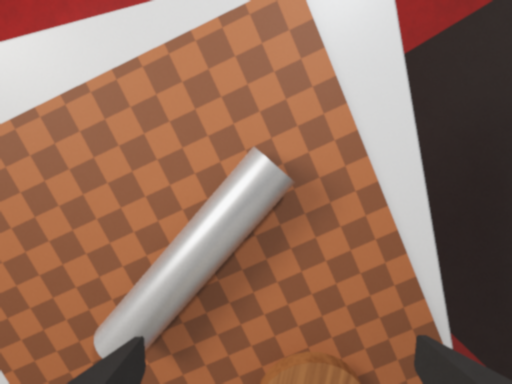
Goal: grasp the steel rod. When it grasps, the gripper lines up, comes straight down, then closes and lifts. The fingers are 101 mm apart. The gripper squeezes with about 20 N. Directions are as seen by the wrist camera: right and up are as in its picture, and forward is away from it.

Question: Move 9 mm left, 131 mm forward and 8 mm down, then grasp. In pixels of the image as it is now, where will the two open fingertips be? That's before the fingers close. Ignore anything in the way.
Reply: (192, 276) and (318, 276)

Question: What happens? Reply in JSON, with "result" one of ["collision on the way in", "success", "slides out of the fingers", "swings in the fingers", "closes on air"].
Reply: {"result": "collision on the way in"}
